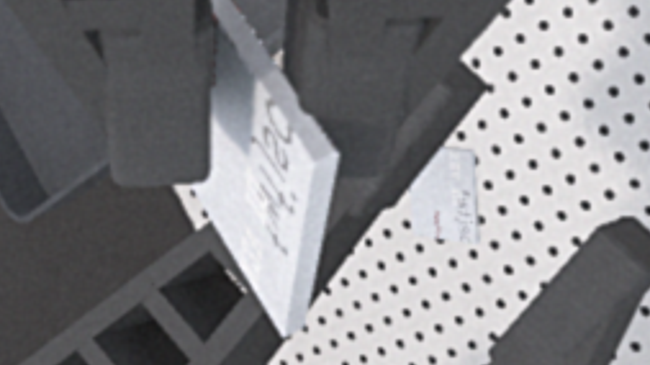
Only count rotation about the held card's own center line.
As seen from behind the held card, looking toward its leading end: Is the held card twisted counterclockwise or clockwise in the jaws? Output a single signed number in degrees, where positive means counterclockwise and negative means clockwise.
26
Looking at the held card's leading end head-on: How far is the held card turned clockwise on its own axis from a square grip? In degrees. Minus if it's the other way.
26
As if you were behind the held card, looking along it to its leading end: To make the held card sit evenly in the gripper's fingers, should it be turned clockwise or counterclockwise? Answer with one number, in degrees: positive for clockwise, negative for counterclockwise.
26
